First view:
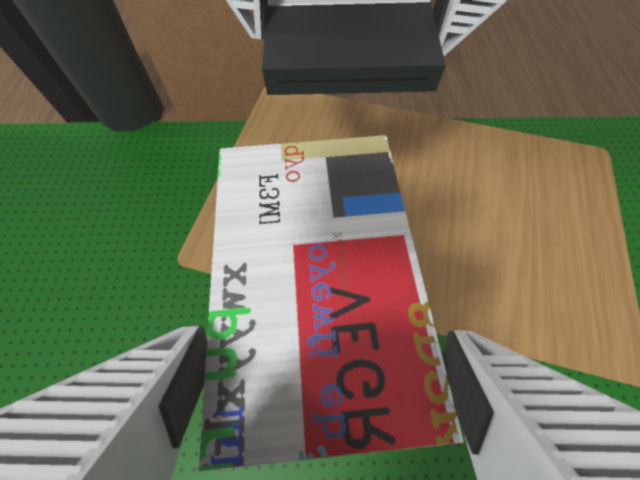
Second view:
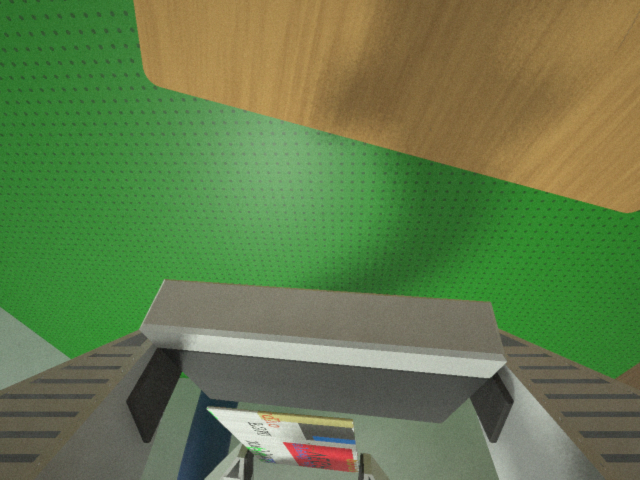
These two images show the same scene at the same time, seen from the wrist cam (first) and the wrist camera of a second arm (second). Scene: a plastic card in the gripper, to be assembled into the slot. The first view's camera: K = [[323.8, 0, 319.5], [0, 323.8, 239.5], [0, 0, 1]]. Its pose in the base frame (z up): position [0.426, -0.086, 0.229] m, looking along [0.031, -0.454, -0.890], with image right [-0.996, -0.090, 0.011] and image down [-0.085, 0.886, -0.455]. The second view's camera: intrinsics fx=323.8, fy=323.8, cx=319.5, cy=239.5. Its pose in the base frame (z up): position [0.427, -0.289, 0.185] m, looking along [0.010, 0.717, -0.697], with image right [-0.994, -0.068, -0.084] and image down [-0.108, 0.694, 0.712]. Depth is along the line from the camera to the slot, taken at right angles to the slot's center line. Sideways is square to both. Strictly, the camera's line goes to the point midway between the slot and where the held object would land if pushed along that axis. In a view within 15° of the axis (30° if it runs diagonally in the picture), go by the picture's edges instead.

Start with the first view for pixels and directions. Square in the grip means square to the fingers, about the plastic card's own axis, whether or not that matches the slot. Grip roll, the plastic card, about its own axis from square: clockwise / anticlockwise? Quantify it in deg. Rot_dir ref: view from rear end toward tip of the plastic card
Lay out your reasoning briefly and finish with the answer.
Across its tip, its midline runs from (224, 149) to (381, 136)
Square in the fingers, that would run from (224, 148) to (381, 136)
So it's rolled about 0°
Answer: 0°
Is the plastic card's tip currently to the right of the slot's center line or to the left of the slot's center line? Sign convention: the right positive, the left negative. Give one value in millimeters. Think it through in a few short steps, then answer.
Tip at (303, 142), slot at (352, 80)
Gap along the axis ≈ 28.9 mm
Pushed straight in, it lands at (304, 78)
Its miss has a component of 48.4 px to the left
Scale that way ≈ 2.76 px/mm
Offset = 48.4 / 2.76 = 17.5 mm
Answer: -17.5
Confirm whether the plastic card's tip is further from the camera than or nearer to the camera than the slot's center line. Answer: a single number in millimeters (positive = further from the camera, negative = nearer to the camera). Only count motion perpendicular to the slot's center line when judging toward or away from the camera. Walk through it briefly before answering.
The first view: tip at (303, 142), slot at (352, 80)
The second view: tip at (277, 413), slot at (323, 389)
Let g be the gap along the axis, d the offset away from the first view's camera, and s the offset to the right in the first view
s ≈ -17.6 mm
In the first view it looks 16.0 mm out along the axis: 0.65 g + 0.75 d + 0.08 s = 16.0
In the second view it looks 5.9 mm out along the axis: 0.28 g - 0.93 d + 0.24 s = 5.9
Solving: g = 29.2 mm, d = -2.1 mm
Answer: -2.1
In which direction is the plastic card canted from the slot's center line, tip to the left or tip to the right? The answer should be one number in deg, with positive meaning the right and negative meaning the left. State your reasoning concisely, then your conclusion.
Tip at (303, 142)
50 mm back along its center line: (317, 288)
If it were straight, that would be at (302, 293)
The difference has a component of 15.5 px to the right
At about 3.84 px/mm, that's 15.5 / 3.84 = 4.0 mm
Its rear end leans asin(4.0 / 50) = 5° that way, so its tip points to the left
Answer: -5
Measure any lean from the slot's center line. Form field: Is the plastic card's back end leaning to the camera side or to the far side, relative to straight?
The back end leans 4° to the camera side.
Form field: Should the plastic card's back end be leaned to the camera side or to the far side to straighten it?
The back end should be leaned 4° to the far side.
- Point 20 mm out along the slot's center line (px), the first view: (355, 123)
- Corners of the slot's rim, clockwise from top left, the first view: (280, 80), (425, 77), (424, 81), (280, 84)
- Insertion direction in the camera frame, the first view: [-0.01, -0.92, 0.40]
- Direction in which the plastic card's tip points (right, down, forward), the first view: [-0.09, -0.88, 0.46]
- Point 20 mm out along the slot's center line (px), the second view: (325, 407)
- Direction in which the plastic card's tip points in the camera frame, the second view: [-0.11, -0.71, -0.70]
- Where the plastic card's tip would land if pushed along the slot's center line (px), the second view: (263, 388)
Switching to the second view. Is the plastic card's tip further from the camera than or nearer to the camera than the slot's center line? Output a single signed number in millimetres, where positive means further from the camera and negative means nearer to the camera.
7.1
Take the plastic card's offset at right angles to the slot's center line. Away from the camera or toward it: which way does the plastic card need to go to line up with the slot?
toward
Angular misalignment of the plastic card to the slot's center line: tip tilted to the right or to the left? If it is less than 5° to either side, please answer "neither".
neither
